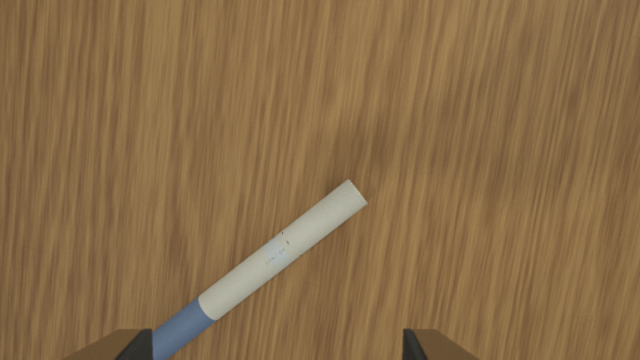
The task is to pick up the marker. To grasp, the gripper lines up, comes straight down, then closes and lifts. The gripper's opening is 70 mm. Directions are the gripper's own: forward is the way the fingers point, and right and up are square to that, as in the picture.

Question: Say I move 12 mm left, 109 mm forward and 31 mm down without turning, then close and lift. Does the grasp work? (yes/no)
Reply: no

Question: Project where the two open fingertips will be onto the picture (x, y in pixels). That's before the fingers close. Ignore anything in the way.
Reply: [205, 305] and [338, 305]
